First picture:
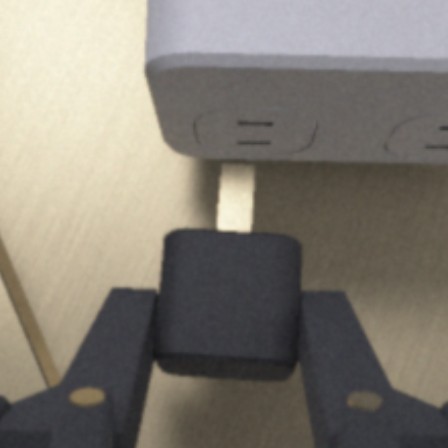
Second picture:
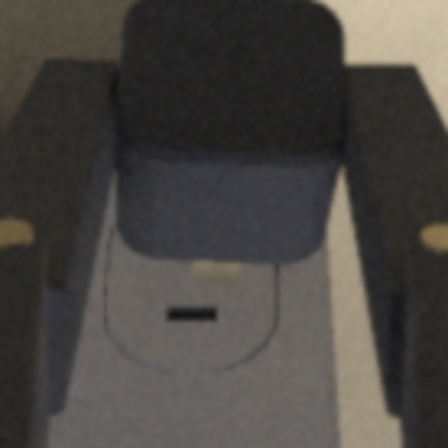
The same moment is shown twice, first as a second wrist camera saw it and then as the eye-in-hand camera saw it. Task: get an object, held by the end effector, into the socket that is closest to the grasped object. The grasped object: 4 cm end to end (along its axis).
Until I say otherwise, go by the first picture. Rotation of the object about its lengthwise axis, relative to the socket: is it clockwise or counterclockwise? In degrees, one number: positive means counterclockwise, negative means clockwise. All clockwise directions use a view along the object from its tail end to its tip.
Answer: -0.7
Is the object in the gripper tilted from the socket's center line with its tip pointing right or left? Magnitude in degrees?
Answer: Right, 2.3 deg
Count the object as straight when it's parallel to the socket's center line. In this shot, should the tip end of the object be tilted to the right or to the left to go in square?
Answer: It should be tilted to the left.
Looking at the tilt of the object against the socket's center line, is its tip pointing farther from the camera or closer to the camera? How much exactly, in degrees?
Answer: Farther, 6.3 deg
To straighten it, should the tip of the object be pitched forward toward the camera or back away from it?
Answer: The tip should be pitched forward toward the camera.
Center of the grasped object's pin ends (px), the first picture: (237, 176)
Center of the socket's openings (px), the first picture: (254, 133)
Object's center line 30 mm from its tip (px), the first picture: (228, 321)
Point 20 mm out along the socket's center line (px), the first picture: (252, 229)
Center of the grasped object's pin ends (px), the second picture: (216, 237)
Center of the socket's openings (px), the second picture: (192, 275)
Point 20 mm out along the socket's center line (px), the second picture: (192, 189)
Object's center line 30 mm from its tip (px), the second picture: (229, 115)
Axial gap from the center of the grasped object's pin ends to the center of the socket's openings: 9.2 mm
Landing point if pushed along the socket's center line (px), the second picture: (215, 275)
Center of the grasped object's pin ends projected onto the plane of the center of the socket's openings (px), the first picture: (238, 133)
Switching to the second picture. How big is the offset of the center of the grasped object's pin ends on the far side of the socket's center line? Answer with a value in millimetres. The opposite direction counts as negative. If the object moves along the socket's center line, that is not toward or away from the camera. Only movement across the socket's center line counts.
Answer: -0.1
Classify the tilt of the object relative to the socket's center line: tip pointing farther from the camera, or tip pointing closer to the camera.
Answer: Farther
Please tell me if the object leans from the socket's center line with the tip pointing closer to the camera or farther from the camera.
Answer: Farther
